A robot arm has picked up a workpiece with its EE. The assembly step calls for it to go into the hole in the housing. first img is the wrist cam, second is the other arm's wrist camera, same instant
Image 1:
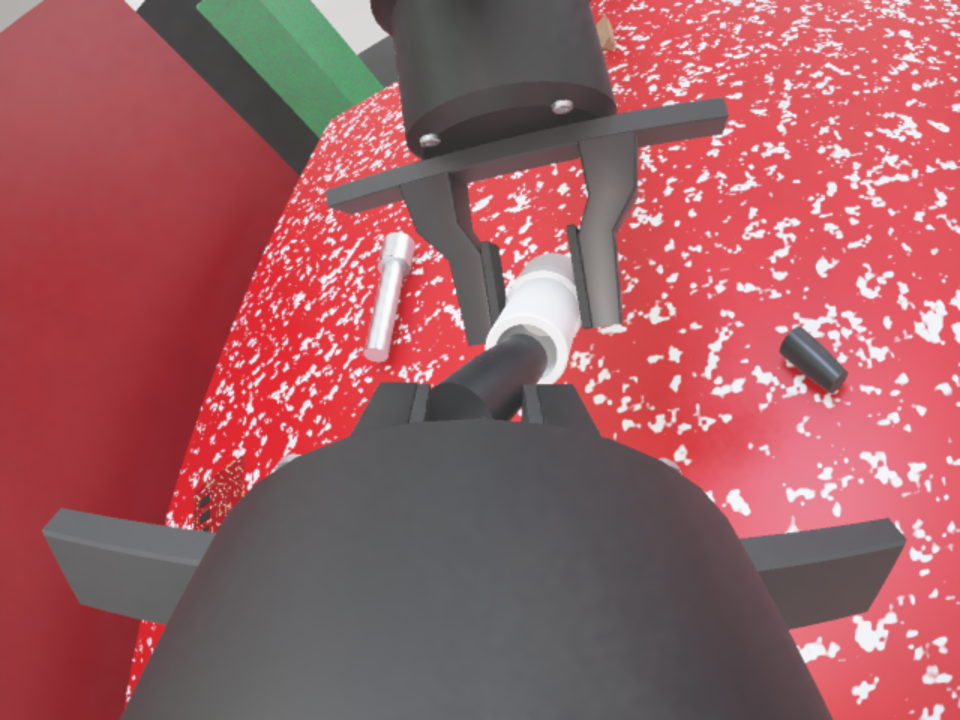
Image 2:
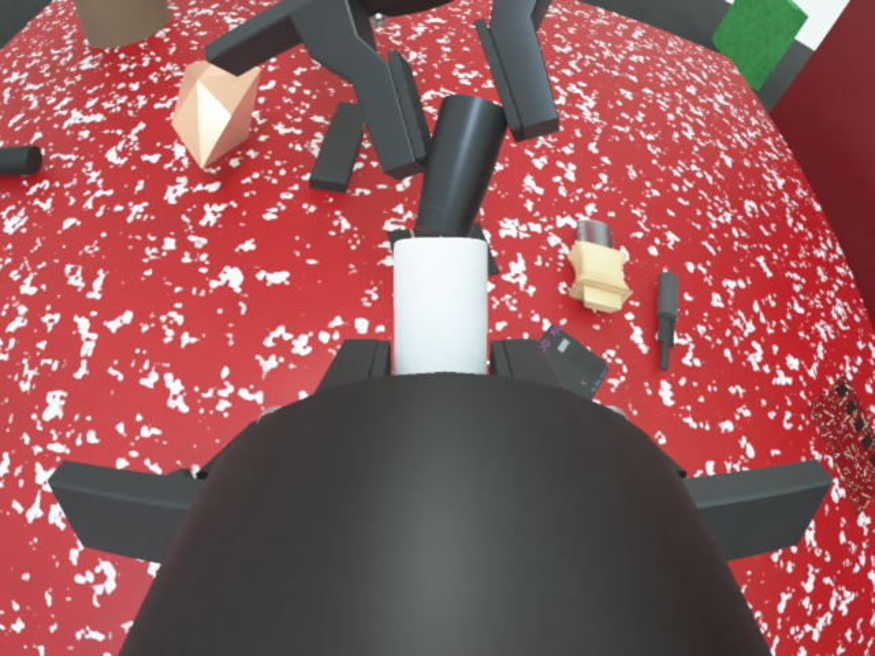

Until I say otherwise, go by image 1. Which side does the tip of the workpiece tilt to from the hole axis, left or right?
Right
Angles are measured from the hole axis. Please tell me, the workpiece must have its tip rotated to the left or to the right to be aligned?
To the left.
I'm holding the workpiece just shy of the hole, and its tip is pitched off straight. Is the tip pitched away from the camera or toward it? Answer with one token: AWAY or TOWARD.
TOWARD
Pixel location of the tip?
(524, 356)
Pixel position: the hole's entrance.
(525, 353)
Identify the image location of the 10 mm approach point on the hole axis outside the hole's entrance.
(517, 373)
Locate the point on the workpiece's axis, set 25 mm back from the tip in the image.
(466, 412)
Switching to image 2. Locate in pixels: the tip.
(440, 234)
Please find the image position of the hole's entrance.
(440, 242)
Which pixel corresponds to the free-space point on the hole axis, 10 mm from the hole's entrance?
(440, 193)
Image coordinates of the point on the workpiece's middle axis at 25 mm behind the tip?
(472, 120)
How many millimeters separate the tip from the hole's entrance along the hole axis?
1.6 mm
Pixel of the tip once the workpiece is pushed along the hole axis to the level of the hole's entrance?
(440, 242)
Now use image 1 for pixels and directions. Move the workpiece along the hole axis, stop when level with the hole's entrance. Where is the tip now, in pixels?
(526, 353)
